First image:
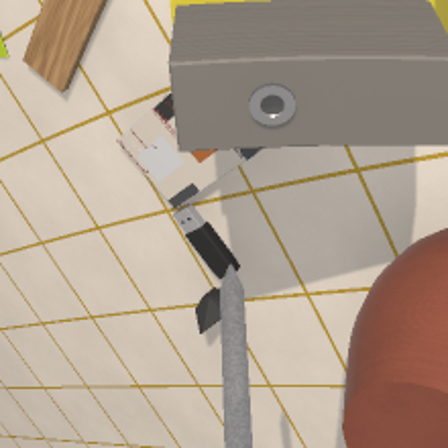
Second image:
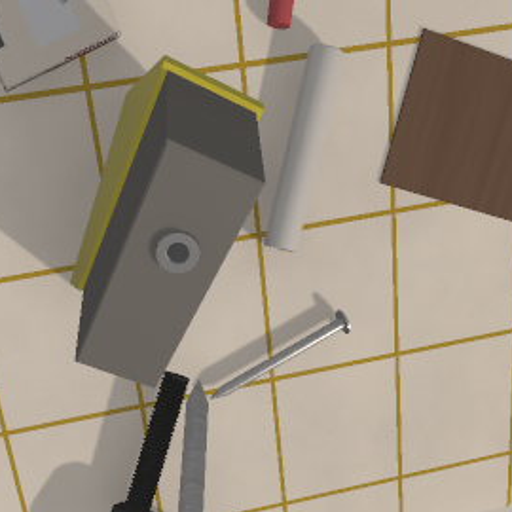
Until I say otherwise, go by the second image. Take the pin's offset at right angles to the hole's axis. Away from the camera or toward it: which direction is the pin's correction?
Away from the camera.
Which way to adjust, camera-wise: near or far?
Far.
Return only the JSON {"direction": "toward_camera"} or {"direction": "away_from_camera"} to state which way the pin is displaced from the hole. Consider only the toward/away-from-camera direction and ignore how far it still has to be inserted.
{"direction": "toward_camera"}
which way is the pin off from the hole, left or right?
right
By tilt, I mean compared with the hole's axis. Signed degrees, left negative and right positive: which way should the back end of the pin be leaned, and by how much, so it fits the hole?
+3°
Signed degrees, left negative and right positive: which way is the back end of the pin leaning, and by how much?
-3°
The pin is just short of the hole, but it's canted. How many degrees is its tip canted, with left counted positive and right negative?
-3°
